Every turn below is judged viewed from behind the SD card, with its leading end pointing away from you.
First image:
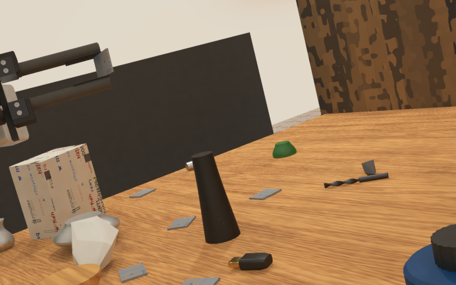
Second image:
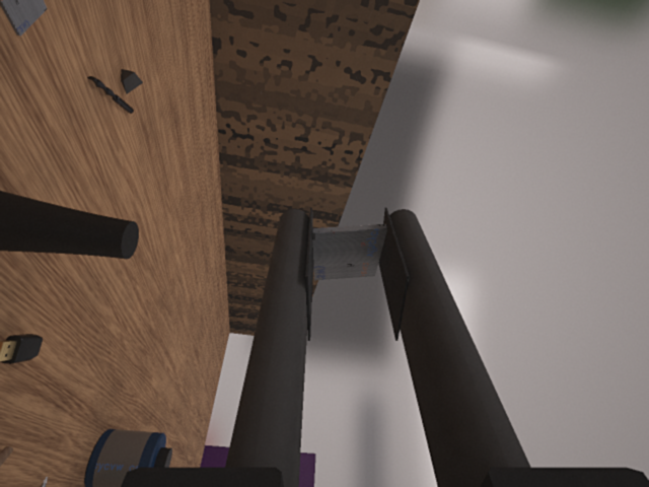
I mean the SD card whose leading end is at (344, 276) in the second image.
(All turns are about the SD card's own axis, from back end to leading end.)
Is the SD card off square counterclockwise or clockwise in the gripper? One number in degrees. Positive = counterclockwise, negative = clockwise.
5
